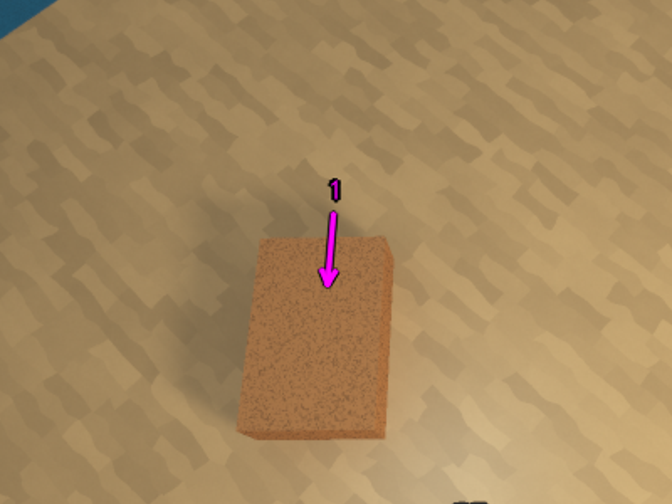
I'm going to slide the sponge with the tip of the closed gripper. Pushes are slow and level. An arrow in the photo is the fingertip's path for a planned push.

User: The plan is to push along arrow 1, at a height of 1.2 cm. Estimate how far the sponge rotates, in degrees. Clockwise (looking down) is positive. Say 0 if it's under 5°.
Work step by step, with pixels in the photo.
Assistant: The push goes from [333, 213] to [327, 284].
In the photo, it goes mostly down.
The center of mass is at [321, 337].
The push's line passes through the center of mass.
Pushing down, through the center of mass, slides it with almost no turn.
Answer: 0
